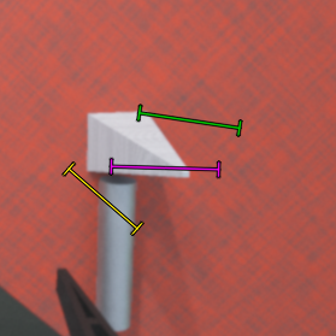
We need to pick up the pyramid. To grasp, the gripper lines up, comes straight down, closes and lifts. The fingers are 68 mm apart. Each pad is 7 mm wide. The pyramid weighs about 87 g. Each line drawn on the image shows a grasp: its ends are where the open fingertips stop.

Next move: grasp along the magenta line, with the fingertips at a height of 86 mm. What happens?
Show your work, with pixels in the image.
Open fingertips: (111, 166) and (218, 169)
Way in: clear.
The fingers overlap it by 24 mm from their tips.
Width at the pads: 13 mm
Once gripped, the pads press on it about 10° from head-on.
Weight: about 87 g
Center of mass: (129, 147), 2 mm horizontally from the middle of where it's gripped
The pads can hold that.
Answer: It's held firmly, and lifts cleanly.
